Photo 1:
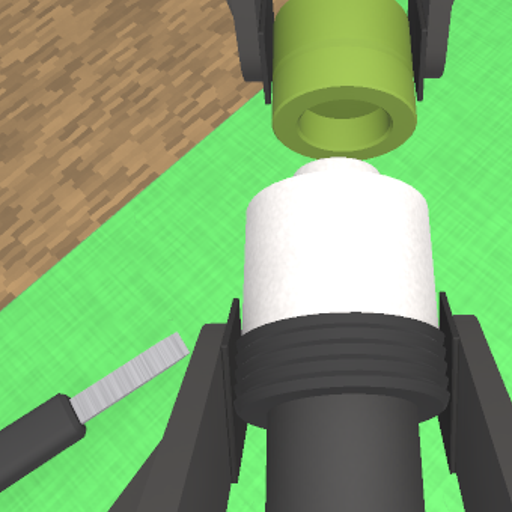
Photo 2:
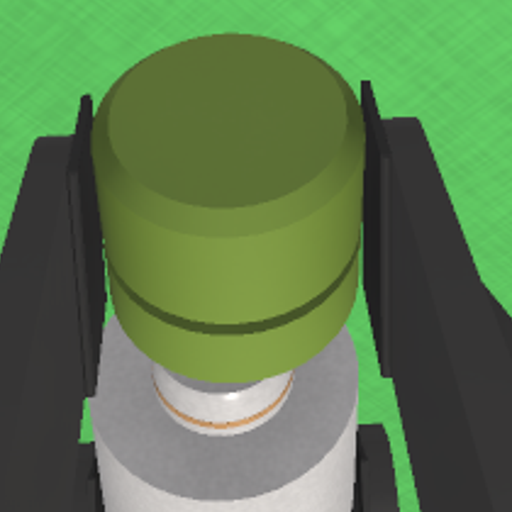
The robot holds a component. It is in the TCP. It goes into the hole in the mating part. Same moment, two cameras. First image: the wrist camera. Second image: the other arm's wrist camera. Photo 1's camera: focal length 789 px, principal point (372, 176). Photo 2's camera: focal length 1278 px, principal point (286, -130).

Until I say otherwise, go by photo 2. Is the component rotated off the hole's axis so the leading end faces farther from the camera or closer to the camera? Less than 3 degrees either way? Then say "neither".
neither

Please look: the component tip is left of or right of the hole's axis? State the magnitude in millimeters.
2 mm left

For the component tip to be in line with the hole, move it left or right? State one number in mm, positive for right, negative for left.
2
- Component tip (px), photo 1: (336, 179)
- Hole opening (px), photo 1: (344, 126)
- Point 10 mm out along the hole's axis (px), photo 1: (346, 175)
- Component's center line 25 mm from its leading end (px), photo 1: (340, 315)
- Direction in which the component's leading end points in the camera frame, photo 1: [-0.04, -0.87, 0.49]
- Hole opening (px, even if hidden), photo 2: (234, 273)
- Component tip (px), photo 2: (221, 332)
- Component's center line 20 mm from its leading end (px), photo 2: (226, 435)
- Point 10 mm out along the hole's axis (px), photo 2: (237, 331)
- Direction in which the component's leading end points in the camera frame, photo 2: [0.00, -0.83, -0.56]
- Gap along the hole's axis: 11 mm
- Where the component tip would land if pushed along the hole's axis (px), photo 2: (218, 271)
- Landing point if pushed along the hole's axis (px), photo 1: (335, 128)
